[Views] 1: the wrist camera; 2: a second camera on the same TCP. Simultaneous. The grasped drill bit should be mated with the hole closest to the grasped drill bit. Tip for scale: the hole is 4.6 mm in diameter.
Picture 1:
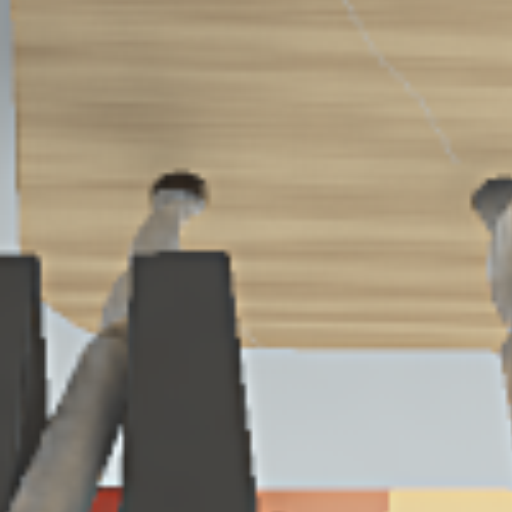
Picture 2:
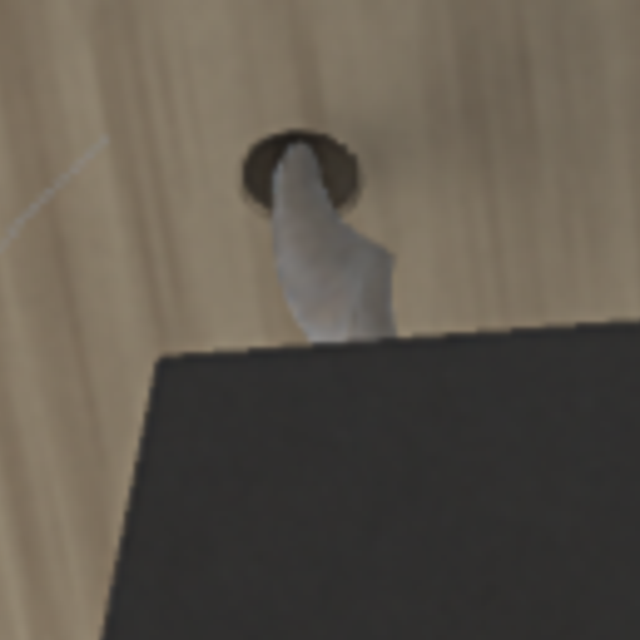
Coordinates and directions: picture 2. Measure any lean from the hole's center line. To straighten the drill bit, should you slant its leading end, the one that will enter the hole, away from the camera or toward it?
toward
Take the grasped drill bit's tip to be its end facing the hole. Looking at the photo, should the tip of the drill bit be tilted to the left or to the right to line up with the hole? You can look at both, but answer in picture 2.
To the right.
